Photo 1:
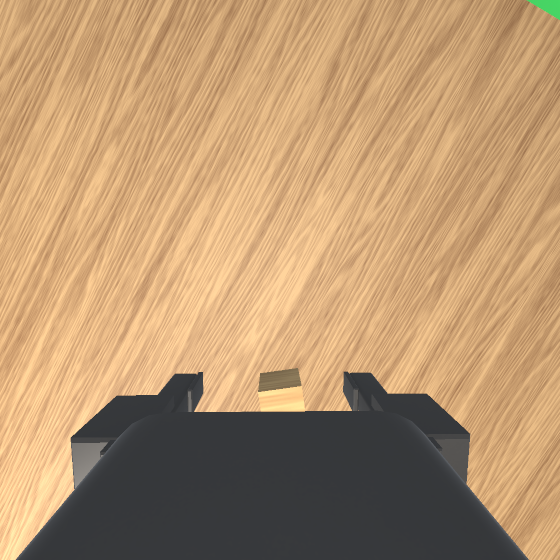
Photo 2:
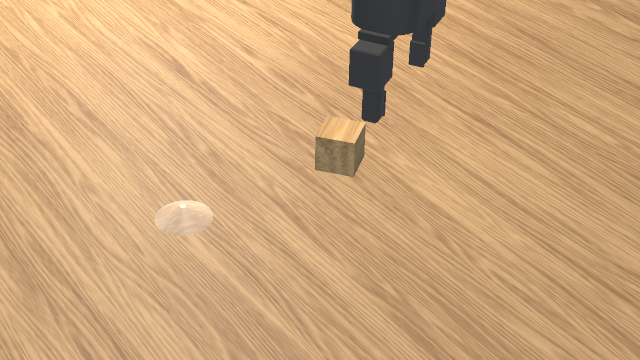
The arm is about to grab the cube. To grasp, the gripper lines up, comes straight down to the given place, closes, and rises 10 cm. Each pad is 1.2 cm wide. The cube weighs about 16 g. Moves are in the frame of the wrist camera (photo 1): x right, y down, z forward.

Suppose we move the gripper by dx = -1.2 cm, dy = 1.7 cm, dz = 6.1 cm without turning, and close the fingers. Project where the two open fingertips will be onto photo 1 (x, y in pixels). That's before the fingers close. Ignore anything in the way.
[210, 375] and [308, 375]

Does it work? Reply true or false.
false

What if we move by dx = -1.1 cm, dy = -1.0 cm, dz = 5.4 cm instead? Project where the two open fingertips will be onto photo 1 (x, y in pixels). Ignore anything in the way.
[208, 340] and [310, 340]

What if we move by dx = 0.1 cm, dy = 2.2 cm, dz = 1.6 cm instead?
[212, 411] and [338, 410]

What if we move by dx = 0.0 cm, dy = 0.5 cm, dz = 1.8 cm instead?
[211, 380] and [336, 379]

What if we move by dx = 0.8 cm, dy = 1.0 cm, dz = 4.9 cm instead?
[234, 370] and [338, 370]

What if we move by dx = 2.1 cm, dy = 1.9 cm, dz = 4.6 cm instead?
[252, 385] and [358, 385]

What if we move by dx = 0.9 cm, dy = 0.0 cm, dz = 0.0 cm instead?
[219, 382] and [359, 381]

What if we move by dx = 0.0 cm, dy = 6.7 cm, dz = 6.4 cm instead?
[227, 440] and [323, 439]
